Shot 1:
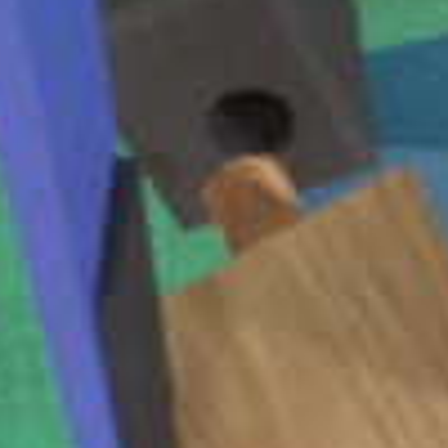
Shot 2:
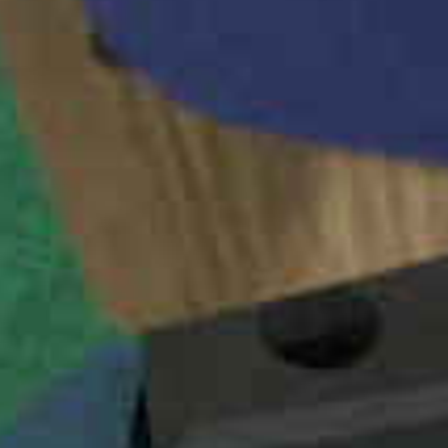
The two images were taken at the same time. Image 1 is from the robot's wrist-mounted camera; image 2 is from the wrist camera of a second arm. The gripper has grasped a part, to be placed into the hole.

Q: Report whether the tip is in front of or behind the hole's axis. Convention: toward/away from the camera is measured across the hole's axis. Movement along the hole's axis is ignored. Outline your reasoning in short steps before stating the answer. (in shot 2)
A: Shot 2: tip at (332, 222), hole at (320, 324)
Shot 1: tip at (242, 185), hole at (250, 124)
Let g be the gap along the axis, d the offset away from shot 2's camera, and s the offset to the right in shot 2
s ≈ 0.7 mm
In shot 2 it looks 6.8 mm out along the axis: 0.69 g + 0.73 d = 6.8
In shot 1 it looks -1.2 mm across the axis (right is positive): -1.0 d - 0.09 s = -1.2
Solving: g = 8.7 mm, d = 1.1 mm
=> Behind
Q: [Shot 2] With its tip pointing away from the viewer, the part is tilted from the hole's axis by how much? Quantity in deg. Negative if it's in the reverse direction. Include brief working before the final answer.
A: Tip at (332, 222)
10 mm back along its center line: (319, 138)
If it were straight, that would be at (337, 104)
The difference has a component of 28.8 px toward the viewer
At about 10.05 px/mm, that's 28.8 / 10.05 = 2.9 mm
Its tail end leans asin(2.9 / 10) = 17° that way, so its tip points away from the viewer
=> 17
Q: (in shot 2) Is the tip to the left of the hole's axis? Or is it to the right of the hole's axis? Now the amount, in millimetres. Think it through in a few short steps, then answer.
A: Tip at (332, 222), hole at (320, 324)
Gap along the axis ≈ 8.8 mm
Pushed straight in, it lands at (329, 312)
Its miss has a component of 9.3 px to the right
Scale that way ≈ 14.18 px/mm
Offset = 9.3 / 14.18 = 0.7 mm
=> 0.7 mm right
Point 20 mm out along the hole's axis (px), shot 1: (263, 277)
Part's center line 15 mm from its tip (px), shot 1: (302, 304)
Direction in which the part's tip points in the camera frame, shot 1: [-0.39, -0.79, 0.46]
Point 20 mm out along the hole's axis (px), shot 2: (327, 99)
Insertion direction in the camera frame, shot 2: [-0.08, 0.85, 0.52]
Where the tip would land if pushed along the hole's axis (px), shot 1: (237, 120)
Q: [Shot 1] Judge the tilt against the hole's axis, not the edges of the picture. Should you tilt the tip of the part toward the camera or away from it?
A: away
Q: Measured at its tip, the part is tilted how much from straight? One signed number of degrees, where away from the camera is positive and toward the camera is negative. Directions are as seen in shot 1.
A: -4°
